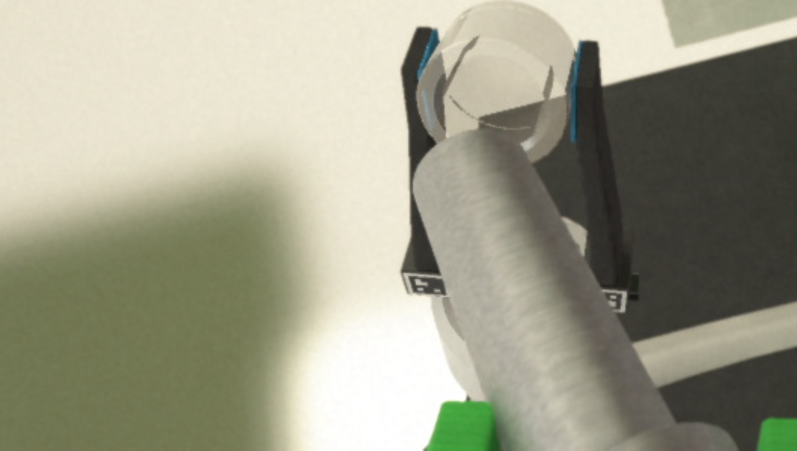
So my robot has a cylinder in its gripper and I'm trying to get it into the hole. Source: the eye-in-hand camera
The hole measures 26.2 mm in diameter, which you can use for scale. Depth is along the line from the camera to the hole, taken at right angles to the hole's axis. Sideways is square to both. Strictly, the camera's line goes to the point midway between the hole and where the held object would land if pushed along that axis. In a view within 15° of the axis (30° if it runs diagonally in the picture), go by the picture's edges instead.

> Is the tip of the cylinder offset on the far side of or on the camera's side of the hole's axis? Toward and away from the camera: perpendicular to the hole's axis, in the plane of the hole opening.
Camera's side
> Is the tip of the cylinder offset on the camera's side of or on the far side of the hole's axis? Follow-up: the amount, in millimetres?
5 mm to the camera's side
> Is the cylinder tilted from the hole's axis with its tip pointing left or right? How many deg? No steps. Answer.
28.0 degrees left
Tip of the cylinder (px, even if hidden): (469, 170)
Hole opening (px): (492, 107)
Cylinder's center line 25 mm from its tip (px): (505, 252)
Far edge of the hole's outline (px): (477, 147)
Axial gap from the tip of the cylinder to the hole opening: 32 mm
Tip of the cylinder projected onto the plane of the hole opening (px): (498, 93)
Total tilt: 28.5 degrees
